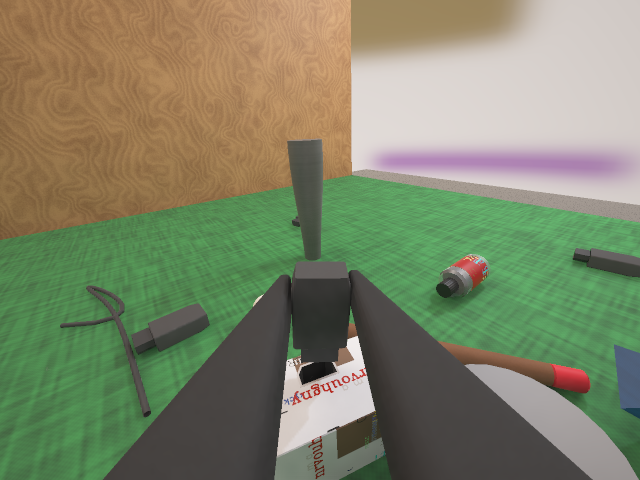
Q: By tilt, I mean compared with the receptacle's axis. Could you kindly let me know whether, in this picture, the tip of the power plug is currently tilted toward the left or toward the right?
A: The tip is tilted toward the left.
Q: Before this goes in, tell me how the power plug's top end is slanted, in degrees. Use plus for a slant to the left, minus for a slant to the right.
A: -4°
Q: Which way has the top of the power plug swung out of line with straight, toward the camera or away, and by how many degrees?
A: Toward the camera, 4°
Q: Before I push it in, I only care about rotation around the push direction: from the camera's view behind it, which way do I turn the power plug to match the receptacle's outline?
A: Counterclockwise
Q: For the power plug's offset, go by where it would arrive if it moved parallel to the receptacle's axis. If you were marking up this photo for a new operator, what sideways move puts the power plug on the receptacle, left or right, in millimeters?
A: Left, 2 mm
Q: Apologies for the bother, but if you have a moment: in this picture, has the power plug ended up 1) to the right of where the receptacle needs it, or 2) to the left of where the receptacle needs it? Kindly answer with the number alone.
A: 1
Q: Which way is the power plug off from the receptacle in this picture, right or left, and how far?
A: Right, 2 mm
